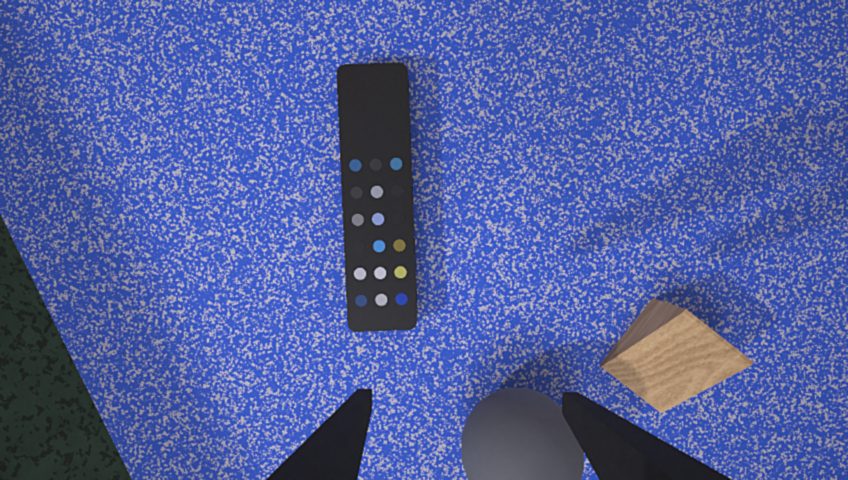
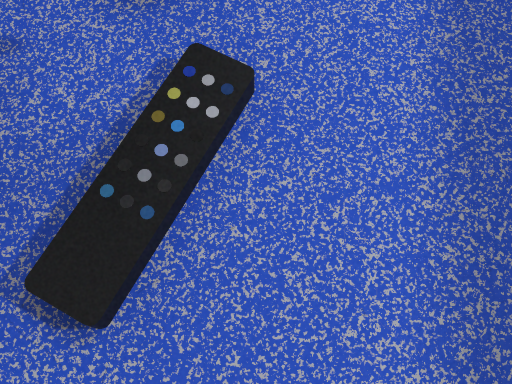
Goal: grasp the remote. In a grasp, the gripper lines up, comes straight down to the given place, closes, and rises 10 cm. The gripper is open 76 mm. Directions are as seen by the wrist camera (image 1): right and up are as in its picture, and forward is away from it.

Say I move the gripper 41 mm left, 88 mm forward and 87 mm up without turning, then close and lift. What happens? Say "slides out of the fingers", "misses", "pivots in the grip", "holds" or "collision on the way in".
holds

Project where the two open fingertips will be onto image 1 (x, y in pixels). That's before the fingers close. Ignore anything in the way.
[322, 200] and [447, 203]

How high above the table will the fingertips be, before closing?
9 mm
